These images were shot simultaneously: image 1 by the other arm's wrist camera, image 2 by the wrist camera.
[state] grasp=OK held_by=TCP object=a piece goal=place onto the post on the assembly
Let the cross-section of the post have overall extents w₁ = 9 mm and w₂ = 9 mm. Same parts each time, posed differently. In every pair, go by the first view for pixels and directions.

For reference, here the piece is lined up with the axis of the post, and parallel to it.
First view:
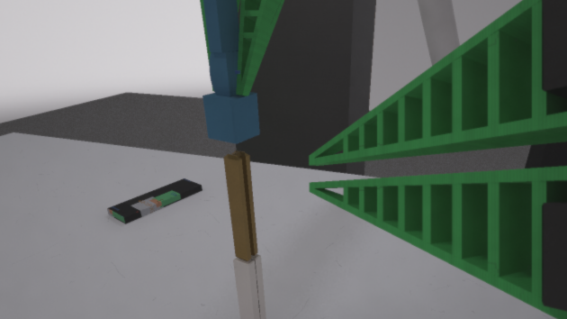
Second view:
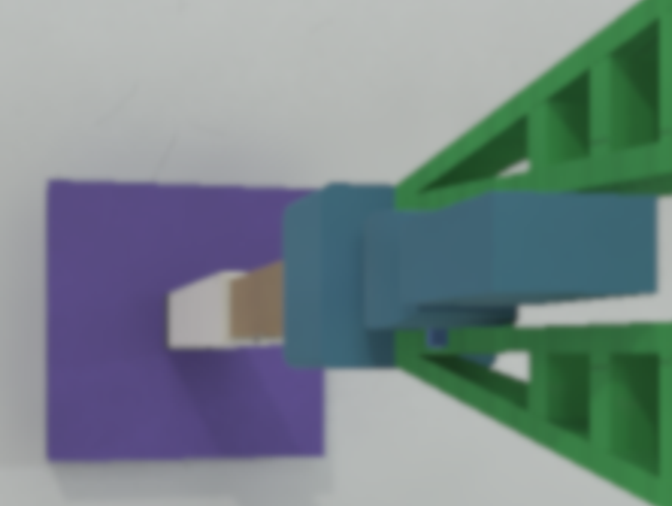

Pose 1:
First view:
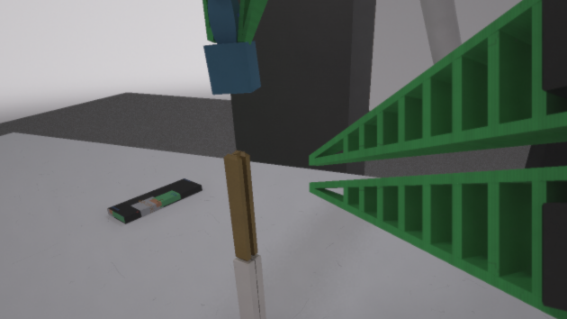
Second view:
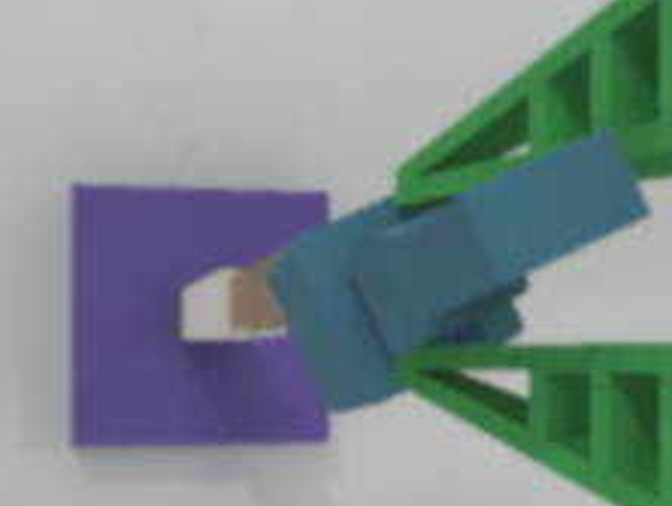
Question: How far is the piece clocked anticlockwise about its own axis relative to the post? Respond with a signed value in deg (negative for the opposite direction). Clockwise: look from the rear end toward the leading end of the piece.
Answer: 25
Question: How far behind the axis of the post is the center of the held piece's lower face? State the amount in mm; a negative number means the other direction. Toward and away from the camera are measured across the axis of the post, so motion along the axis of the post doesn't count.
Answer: -2.8
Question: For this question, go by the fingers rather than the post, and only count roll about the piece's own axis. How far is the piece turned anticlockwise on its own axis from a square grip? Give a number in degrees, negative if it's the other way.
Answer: 25
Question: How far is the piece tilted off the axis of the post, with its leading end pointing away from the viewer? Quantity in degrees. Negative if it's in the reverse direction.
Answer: -3
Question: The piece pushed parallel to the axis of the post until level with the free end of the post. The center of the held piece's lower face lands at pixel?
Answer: (243, 154)

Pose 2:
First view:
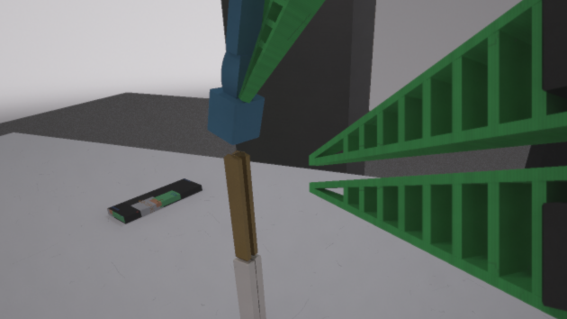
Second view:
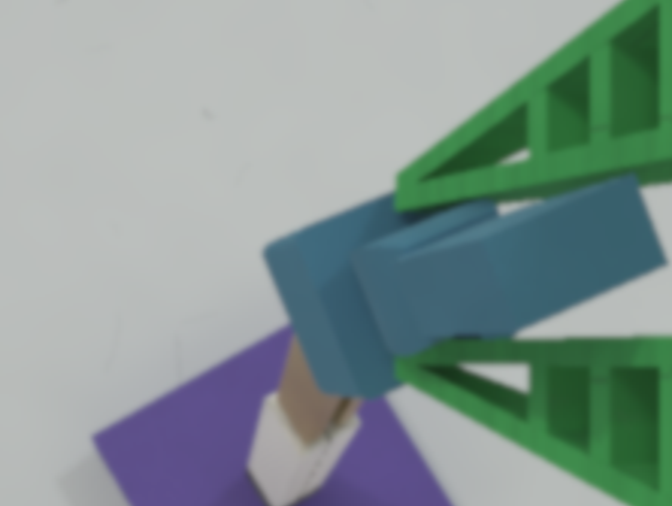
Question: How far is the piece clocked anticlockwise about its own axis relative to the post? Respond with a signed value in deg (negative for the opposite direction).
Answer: -7
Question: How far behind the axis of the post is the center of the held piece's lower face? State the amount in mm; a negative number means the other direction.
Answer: -0.1
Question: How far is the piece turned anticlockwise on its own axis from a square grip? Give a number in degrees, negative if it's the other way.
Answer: 23
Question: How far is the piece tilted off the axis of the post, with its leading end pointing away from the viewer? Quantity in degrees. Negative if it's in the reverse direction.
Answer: 10
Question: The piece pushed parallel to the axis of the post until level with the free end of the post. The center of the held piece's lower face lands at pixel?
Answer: (235, 153)
